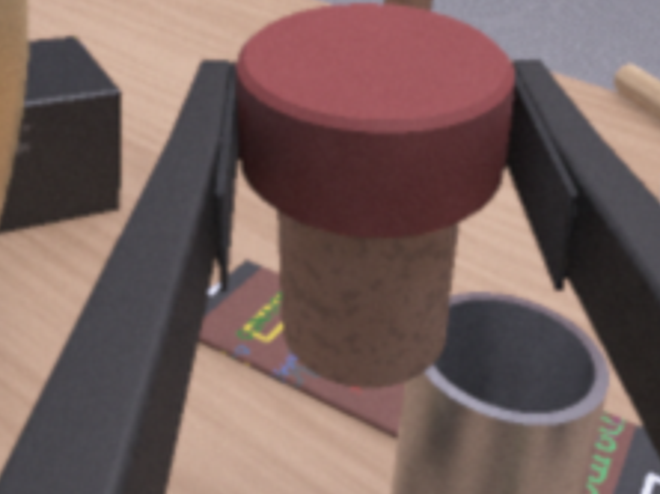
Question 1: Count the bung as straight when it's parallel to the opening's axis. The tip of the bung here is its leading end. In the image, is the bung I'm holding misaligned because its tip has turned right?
Yes
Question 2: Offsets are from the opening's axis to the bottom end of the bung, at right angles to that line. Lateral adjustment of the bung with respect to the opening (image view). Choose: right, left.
Right
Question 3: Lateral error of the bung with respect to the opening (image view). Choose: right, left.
Left
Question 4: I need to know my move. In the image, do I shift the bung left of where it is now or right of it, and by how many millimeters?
Right of it, 21 mm
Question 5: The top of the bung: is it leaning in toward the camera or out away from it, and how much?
In toward the camera, 5 degrees
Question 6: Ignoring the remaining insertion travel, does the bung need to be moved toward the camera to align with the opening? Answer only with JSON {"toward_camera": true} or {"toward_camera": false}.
{"toward_camera": false}
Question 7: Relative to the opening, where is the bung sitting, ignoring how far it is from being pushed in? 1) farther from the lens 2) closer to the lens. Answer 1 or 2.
2
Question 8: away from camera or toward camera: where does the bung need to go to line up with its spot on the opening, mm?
away from camera, 10 mm
